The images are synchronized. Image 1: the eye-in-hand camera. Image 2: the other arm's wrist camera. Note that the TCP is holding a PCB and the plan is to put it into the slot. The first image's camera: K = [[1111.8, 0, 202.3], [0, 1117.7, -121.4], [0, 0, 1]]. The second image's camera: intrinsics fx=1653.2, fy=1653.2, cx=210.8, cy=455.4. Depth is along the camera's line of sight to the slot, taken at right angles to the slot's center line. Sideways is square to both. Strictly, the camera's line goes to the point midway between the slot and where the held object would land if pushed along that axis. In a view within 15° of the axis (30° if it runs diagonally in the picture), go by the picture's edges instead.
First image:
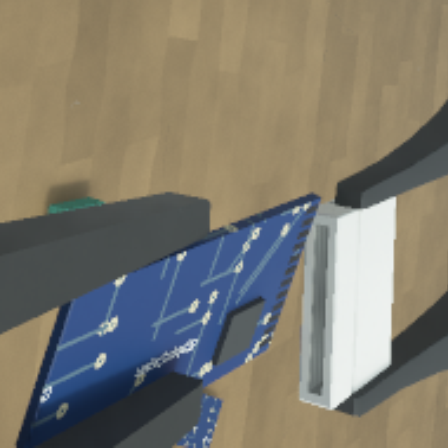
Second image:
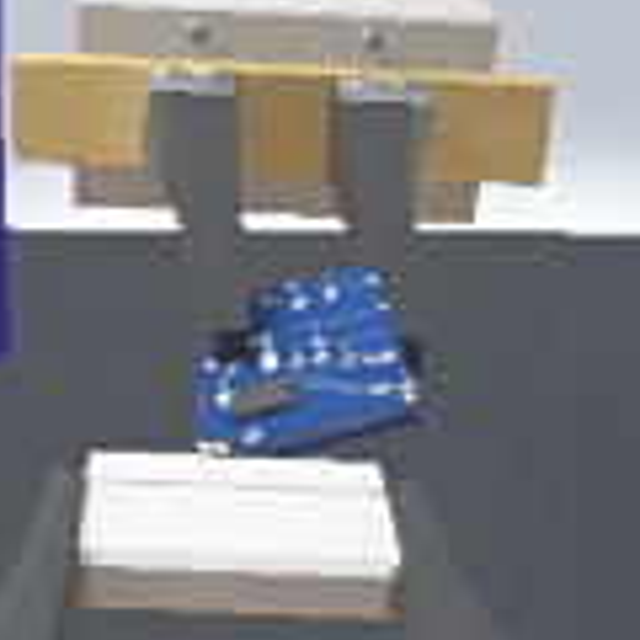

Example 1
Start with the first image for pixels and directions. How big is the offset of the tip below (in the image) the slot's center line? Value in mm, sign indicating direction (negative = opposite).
-7
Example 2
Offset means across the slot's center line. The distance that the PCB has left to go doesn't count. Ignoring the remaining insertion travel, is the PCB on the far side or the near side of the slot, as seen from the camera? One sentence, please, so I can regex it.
It is on the near side.
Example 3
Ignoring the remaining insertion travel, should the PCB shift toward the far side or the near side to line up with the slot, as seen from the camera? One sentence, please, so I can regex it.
It should shift toward the far side.
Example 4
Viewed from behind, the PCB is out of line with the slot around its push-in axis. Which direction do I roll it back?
Counterclockwise
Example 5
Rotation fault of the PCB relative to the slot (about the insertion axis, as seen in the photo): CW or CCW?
CW
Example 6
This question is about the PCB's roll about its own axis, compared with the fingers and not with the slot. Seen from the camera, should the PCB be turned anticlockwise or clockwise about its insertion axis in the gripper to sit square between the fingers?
Anticlockwise
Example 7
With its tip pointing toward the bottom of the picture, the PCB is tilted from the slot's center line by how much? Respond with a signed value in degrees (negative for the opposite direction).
0
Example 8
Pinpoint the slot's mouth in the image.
x=318, y=309
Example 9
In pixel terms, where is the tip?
x=290, y=271
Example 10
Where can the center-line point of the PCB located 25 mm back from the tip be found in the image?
x=201, y=315
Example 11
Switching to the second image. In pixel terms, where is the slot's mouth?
x=234, y=483
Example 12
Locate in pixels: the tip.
x=309, y=445
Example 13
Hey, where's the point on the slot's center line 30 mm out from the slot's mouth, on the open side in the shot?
x=230, y=385
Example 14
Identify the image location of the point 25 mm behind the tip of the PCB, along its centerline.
x=297, y=369
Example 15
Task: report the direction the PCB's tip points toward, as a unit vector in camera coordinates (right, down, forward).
[0.00, 0.39, -0.92]
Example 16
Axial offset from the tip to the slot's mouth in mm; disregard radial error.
11 mm
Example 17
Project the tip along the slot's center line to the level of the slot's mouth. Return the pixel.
x=314, y=484
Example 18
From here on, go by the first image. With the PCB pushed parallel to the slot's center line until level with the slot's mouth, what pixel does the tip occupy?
x=322, y=255
